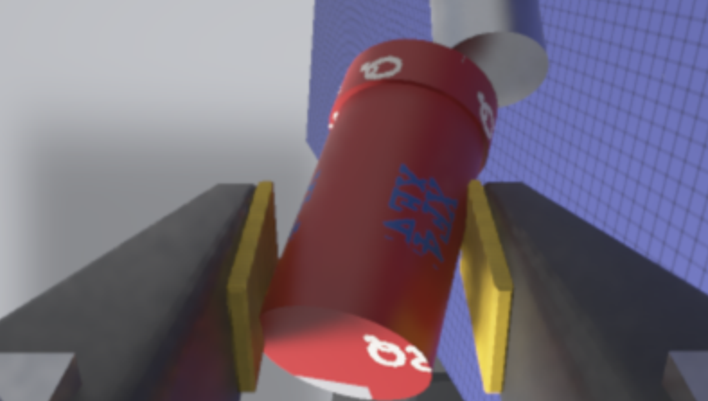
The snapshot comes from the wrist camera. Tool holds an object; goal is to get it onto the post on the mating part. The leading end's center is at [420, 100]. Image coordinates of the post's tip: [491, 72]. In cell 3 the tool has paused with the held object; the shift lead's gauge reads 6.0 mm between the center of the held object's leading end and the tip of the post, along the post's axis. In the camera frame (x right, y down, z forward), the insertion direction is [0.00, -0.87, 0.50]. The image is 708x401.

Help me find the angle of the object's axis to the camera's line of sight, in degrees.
45°
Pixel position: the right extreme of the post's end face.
[548, 66]
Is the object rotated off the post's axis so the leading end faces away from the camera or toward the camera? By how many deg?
away, 7°
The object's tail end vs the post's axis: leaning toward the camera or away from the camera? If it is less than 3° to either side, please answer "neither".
toward
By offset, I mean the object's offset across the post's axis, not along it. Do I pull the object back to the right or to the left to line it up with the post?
right
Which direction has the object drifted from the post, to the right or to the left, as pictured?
It has drifted to the left.
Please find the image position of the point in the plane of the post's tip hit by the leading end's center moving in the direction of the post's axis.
[419, 74]
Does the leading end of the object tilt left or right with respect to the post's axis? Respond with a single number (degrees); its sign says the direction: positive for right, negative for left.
14
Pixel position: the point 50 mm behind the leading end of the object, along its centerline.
[342, 350]
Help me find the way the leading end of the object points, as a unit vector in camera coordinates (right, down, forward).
[0.26, -0.79, 0.56]
